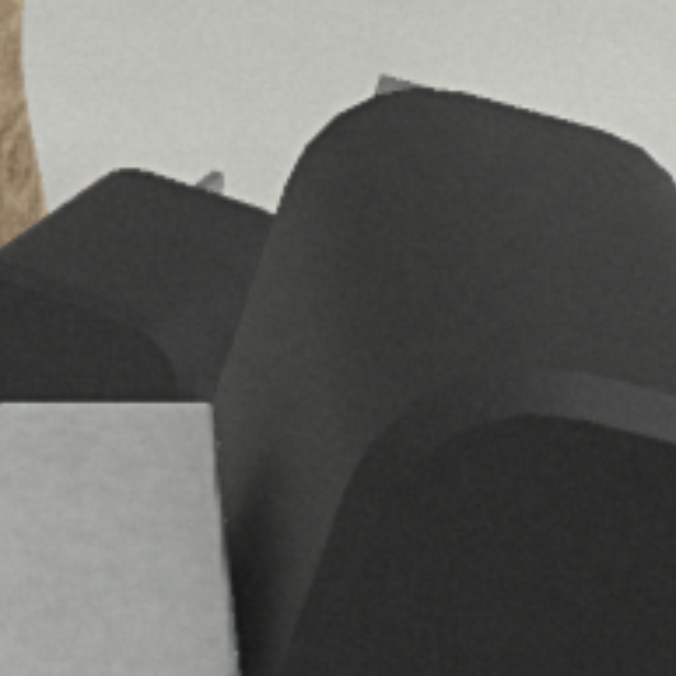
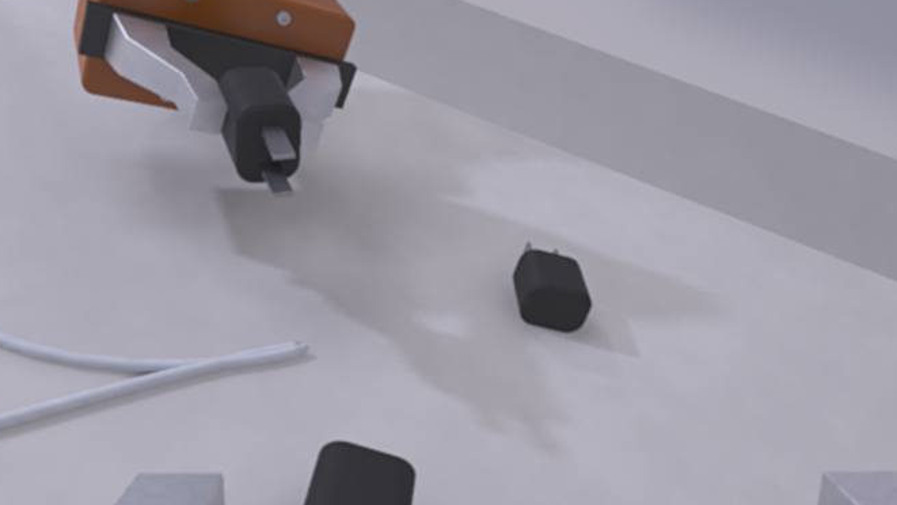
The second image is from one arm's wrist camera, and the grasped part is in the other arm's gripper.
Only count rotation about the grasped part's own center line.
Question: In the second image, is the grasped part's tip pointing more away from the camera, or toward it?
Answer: Toward
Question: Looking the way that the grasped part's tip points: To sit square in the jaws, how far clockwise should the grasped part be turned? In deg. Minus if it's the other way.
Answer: -15.8
